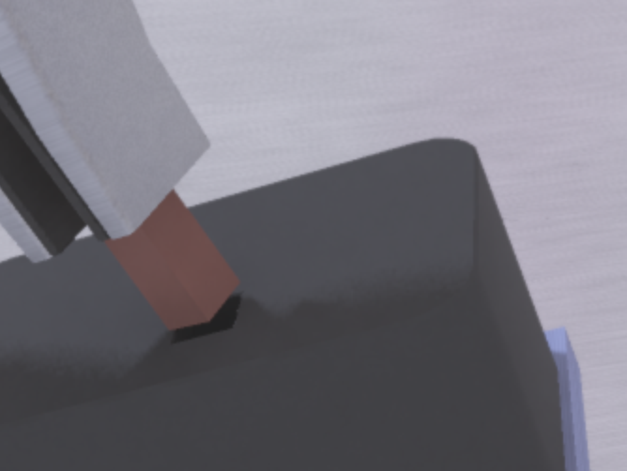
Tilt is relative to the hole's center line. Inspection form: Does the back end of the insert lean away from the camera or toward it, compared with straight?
The back end leans 7° away from the camera.
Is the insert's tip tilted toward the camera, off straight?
Yes.
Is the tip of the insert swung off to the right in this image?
Yes.
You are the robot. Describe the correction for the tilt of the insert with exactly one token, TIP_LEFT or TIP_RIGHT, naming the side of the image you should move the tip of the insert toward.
TIP_LEFT
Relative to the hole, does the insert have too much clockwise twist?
Yes.
